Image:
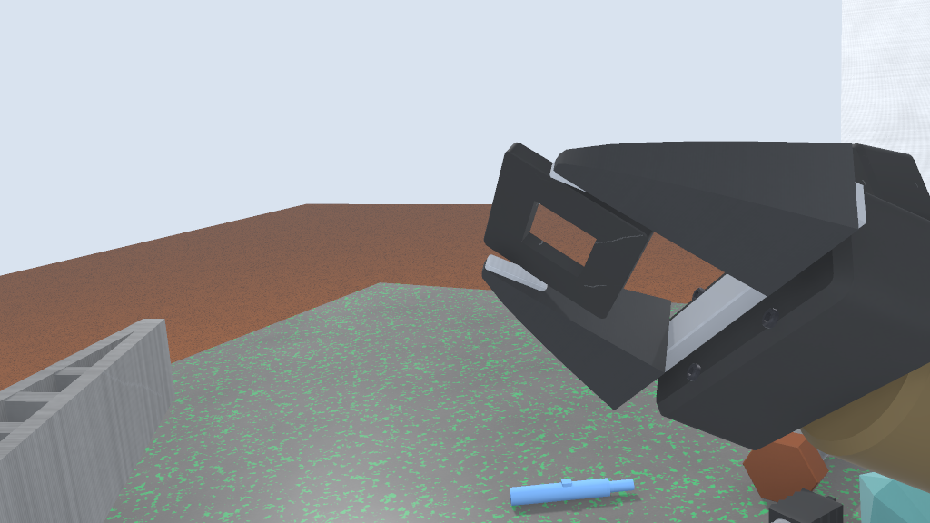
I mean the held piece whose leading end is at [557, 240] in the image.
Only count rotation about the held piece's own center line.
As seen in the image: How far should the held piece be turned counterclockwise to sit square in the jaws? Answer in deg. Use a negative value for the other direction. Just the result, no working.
-11

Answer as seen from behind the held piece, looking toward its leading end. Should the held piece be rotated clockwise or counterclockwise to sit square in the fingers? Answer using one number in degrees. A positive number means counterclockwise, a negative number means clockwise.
11
